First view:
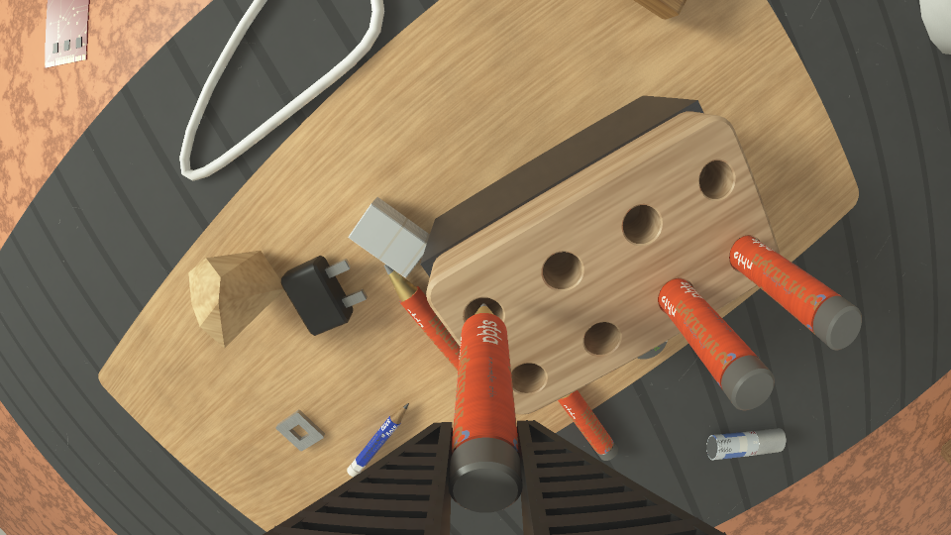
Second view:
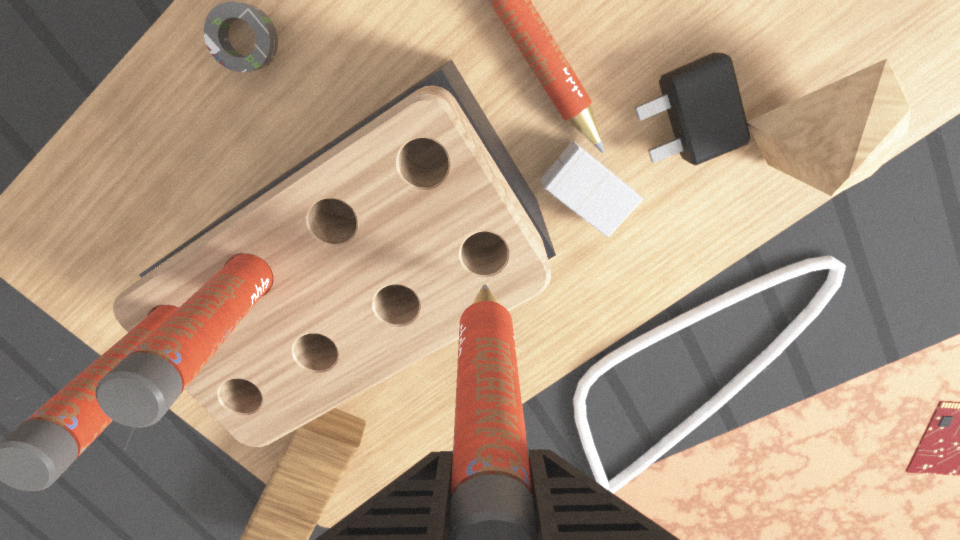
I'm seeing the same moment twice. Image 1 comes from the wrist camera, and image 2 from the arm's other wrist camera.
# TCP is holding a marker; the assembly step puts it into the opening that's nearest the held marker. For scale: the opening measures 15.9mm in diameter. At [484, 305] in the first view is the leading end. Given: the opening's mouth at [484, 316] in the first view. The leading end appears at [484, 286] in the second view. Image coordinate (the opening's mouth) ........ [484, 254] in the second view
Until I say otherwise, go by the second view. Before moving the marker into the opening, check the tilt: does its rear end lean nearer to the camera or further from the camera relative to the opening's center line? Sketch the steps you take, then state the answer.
If it were straight, the marker would be seen about 25° from end-on
It's seen about 27° from end-on
Its rear end leans 27 - 25 = 2° further from the camera, so its leading end points nearer to the camera
Answer: Further
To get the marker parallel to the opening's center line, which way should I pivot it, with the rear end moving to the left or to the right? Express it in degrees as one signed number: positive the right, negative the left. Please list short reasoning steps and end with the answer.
Leading end at [484, 286]
50 mm back along its center line: [487, 377]
If it were straight, that would be at [486, 371]
The difference has a component of 1.0 px to the right
At about 4.02 px/mm, that's 1.0 / 4.02 = 0.2 mm
Its rear end leans asin(0.2 / 50) = 0° that way
Answer: 0
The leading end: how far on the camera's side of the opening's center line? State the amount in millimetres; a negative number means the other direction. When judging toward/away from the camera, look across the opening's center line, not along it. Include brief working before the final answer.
The second view: leading end at [484, 286], opening at [484, 254]
The first view: leading end at [484, 305], opening at [484, 316]
Let g be the gap along the axis, d the offset away from the second view's camera, and s the offset to the right in the second view
s ≈ -0.1 mm
In the second view it looks 10.6 mm out along the axis: 0.37 g + 0.93 d = 10.6
In the first view it looks -4.1 mm out along the axis: 0.45 g - 0.9 d = -4.1
Solving: g = 7.6 mm, d = 8.4 mm
Answer: -8.4
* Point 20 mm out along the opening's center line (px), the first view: [484, 340]
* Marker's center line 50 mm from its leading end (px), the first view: [484, 373]
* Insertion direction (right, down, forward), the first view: [0.01, -0.35, 0.94]
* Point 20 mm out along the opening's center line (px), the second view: [484, 278]
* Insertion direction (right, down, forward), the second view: [0.00, -0.40, 0.92]
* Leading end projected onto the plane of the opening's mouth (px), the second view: [484, 277]
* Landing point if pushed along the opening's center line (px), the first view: [483, 297]
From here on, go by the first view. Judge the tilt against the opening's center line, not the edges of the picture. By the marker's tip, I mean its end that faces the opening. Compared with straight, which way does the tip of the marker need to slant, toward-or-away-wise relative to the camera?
Toward the camera
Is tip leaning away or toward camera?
away
